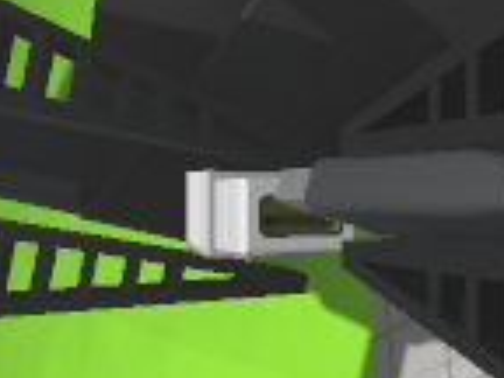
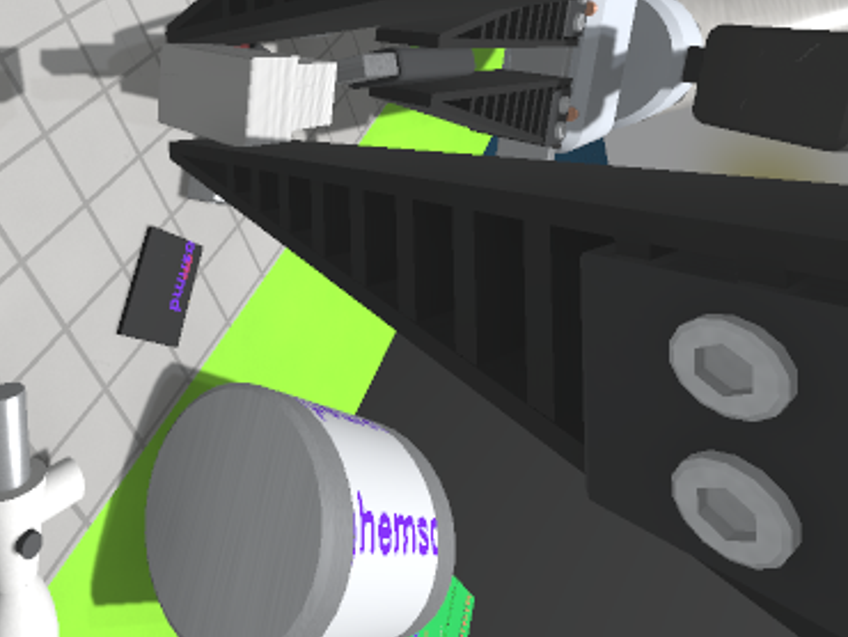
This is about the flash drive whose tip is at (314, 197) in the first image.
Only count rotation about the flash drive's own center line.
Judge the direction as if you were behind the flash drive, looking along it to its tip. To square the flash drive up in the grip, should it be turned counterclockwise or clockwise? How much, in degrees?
counterclockwise, 18°

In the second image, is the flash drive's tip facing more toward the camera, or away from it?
toward

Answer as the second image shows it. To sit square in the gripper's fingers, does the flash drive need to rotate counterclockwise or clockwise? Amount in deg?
clockwise, 18°

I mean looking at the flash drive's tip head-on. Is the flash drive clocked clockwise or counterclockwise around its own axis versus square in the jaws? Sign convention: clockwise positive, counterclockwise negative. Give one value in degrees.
-18

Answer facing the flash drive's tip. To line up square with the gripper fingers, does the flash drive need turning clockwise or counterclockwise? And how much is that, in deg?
clockwise, 18°
